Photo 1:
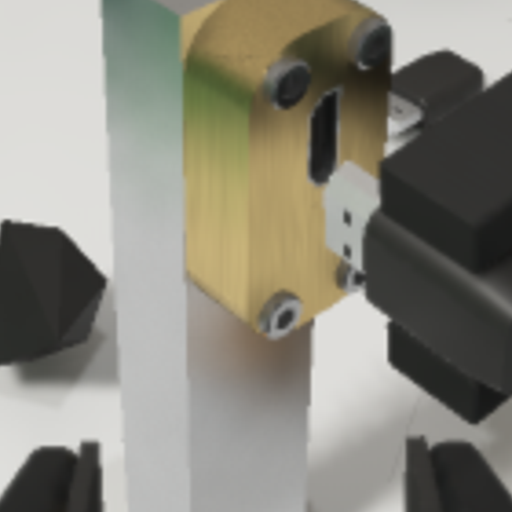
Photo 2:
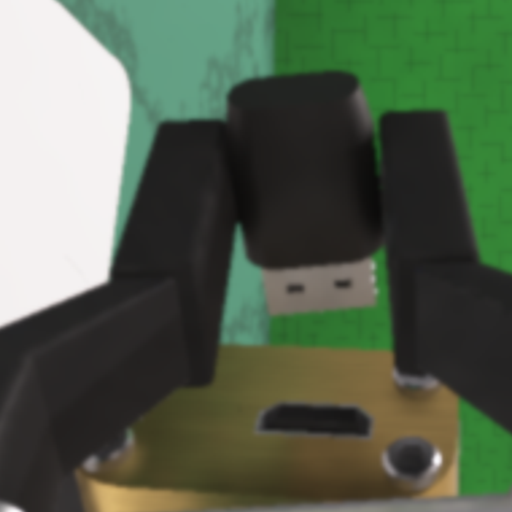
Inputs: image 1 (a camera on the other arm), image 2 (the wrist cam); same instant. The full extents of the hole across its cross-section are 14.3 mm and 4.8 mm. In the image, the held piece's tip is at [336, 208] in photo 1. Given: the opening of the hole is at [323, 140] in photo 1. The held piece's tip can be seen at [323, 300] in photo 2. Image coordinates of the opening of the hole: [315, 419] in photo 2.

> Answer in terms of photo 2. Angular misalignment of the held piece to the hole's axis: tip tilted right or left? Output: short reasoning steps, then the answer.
Tip at [323, 300]
30 mm back along its center line: [295, 102]
If it were straight, that would be at [309, 99]
The difference has a component of 14.7 px left
At about 8.56 px/mm, that's 14.7 / 8.56 = 1.7 mm
Its back end leans asin(1.7 / 30) = 3° that way, so its tip points right
Answer: Right
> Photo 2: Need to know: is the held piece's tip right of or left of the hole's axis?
Right
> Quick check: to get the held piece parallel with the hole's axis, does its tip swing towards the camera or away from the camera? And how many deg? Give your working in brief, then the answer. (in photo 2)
Tip at [323, 300]
30 mm back along its center line: [295, 102]
If it were straight, that would be at [309, 99]
The difference has a component of 1.2 px towards the camera
At about 3.93 px/mm, that's 1.2 / 3.93 = 0.3 mm
Its back end leans asin(0.3 / 30) = 1° that way, so its tip points away from the camera
Answer: Towards, 1°
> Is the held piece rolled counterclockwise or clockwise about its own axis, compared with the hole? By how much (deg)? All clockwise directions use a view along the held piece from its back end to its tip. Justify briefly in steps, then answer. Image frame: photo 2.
Across its tip, its midline runs from [270, 305] to [375, 295]
Matched to the hole, that would run from [271, 300] to [375, 300]
So it's rolled about 8° counterclockwise
Answer: Counterclockwise, 8°
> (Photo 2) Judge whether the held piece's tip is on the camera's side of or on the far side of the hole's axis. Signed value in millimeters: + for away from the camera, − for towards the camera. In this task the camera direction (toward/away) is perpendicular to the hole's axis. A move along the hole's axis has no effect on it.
+9.0
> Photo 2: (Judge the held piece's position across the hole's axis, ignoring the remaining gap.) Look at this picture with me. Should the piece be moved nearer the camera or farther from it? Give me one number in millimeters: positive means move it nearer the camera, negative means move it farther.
+9.0 mm
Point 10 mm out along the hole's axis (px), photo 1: [376, 174]
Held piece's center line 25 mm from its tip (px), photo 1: [483, 314]
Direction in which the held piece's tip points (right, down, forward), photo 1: [-0.68, -0.54, 0.49]
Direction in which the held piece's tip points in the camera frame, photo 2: [0.08, 0.87, 0.48]
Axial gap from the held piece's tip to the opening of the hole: 12.1 mm
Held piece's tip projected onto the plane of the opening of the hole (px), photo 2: [327, 369]
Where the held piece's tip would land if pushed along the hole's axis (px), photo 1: [271, 165]
